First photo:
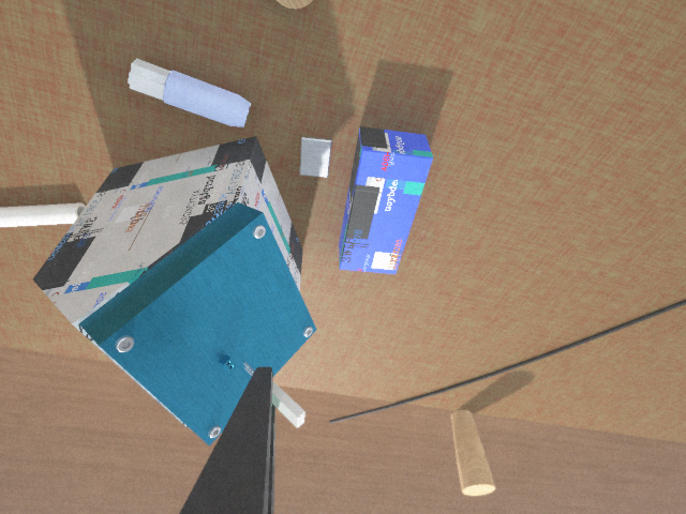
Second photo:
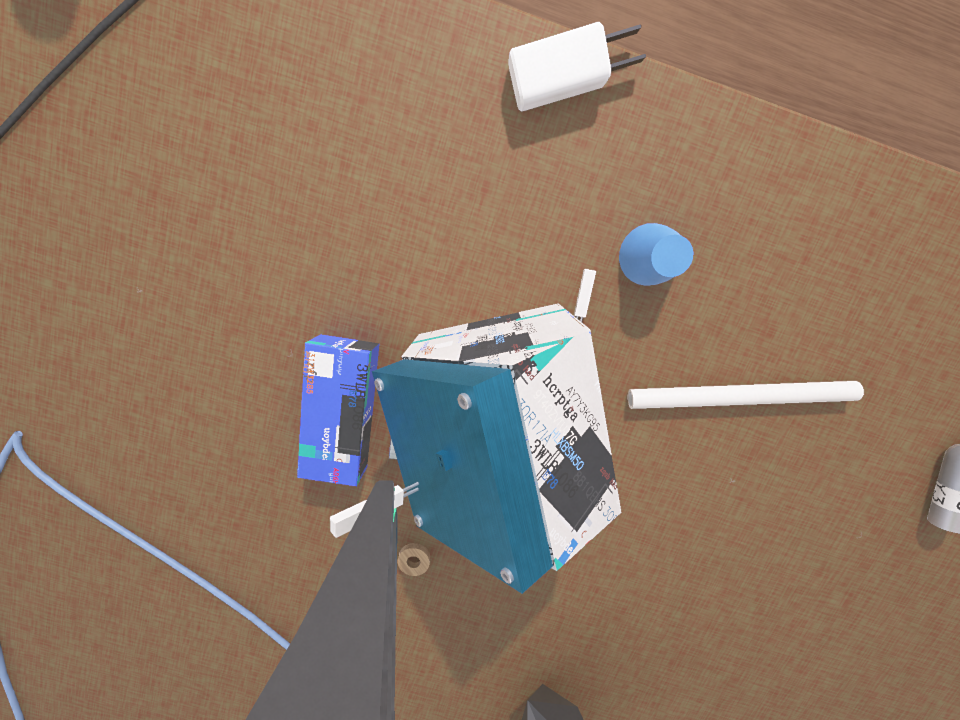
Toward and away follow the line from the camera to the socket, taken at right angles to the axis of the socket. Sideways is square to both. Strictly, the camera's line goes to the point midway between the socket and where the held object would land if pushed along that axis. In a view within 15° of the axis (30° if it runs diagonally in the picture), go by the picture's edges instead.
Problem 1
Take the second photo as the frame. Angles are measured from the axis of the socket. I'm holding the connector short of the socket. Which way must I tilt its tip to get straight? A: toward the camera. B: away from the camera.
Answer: A
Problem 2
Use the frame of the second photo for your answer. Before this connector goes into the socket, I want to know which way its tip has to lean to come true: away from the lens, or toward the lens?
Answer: Toward the lens
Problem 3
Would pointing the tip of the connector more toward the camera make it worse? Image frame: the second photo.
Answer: No
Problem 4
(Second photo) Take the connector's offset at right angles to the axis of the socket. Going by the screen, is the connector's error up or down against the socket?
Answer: The error is down on the screen.
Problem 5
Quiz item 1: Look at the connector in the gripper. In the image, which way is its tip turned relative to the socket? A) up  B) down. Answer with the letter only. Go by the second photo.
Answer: B
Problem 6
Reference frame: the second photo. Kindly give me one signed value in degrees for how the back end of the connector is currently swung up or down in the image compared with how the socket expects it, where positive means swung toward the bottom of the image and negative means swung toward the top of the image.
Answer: -4°
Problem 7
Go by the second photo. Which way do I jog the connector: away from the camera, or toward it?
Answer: toward
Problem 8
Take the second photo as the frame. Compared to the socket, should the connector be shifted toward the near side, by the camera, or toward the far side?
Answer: Toward the near side, 4.9 mm.
